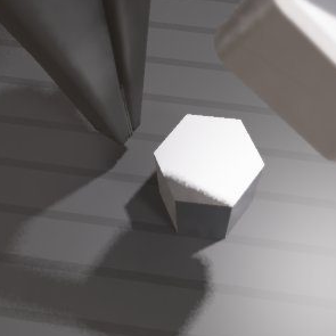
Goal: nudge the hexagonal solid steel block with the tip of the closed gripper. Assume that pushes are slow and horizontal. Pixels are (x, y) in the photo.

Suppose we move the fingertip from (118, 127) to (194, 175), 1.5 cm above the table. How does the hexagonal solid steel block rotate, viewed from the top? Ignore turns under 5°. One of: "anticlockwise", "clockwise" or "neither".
neither
